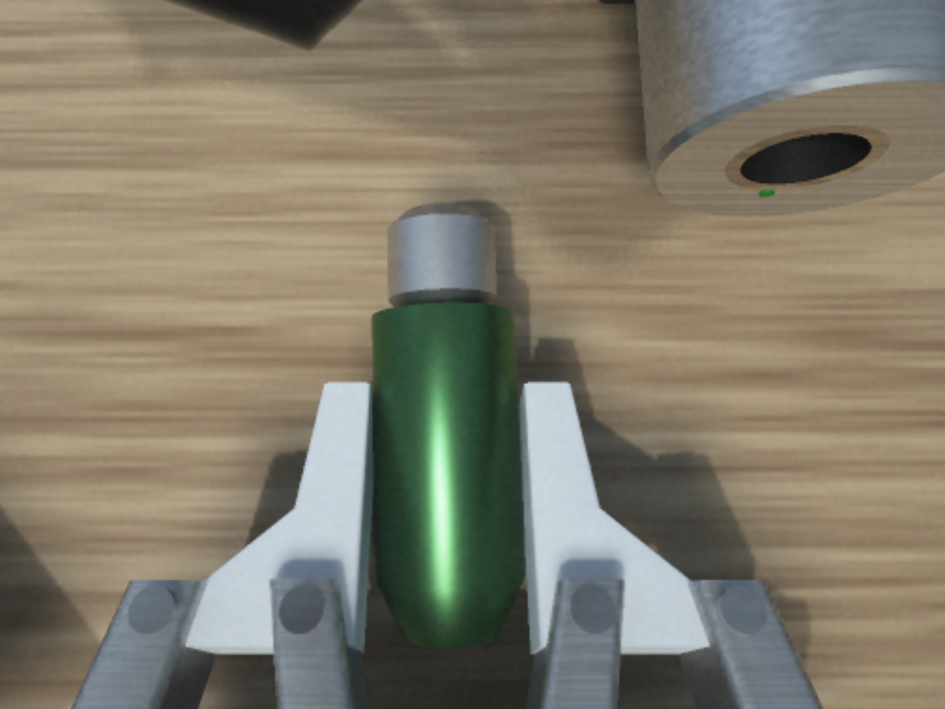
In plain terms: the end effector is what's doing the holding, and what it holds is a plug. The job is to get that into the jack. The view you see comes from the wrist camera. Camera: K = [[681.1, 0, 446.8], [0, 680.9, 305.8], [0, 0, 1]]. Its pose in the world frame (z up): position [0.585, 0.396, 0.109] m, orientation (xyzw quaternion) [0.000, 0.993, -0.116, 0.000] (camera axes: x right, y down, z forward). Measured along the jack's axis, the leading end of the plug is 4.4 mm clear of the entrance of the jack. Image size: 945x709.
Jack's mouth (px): (803, 160)
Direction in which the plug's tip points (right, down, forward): [-0.03, -0.98, 0.18]
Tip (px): (440, 215)
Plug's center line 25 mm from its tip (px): (445, 399)
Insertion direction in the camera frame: [0.00, -0.97, 0.23]
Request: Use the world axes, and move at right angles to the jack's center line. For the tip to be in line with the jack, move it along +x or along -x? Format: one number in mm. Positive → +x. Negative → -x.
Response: -46.2
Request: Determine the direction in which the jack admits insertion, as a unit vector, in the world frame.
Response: [0.00, -1.00, 0.00]
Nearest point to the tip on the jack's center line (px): (807, 192)
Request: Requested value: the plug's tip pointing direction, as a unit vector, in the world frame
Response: [0.03, -1.00, 0.05]
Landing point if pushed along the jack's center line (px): (440, 185)
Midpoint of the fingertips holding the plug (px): (447, 399)
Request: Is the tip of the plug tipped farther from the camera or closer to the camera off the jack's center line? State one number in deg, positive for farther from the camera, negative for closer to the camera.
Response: -3.0
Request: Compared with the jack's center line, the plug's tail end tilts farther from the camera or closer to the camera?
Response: Farther
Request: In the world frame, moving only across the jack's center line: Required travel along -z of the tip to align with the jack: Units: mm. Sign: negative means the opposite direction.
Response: -8.0
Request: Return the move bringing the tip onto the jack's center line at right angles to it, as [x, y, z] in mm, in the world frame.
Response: [-46.2, 0.0, 8.0]
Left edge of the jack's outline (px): (740, 166)
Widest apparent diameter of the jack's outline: 133 px
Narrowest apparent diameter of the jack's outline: 45 px
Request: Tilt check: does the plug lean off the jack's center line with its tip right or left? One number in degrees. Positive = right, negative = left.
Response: -0.9
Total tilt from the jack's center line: 3.1 deg
